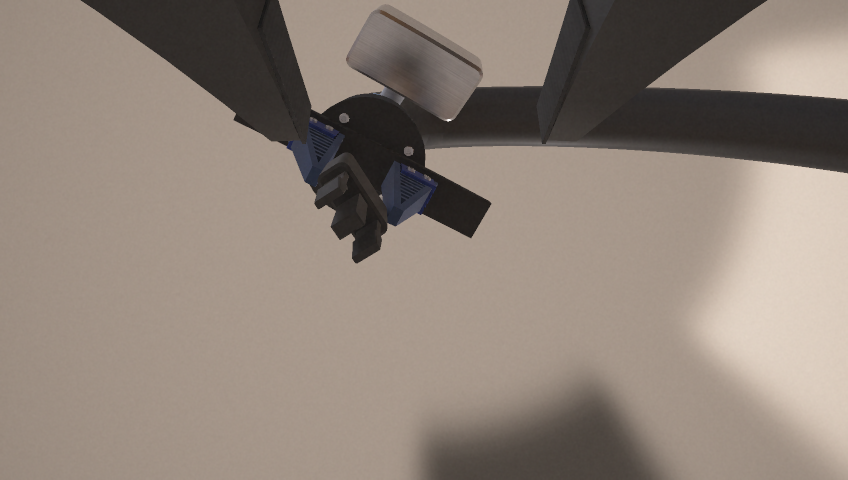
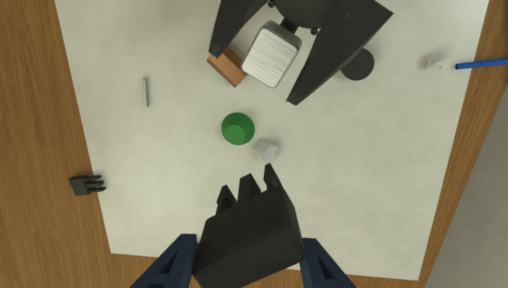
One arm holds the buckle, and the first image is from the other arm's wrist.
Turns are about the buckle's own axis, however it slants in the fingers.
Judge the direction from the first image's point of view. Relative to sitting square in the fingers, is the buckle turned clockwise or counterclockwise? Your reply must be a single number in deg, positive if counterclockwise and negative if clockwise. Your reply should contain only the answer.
-31

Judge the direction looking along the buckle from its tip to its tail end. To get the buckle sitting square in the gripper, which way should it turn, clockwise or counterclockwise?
Counterclockwise

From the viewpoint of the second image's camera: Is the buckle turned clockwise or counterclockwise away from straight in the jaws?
Counterclockwise

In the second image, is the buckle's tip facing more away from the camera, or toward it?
Away

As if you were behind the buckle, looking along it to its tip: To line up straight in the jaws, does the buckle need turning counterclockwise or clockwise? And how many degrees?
Clockwise, 31°
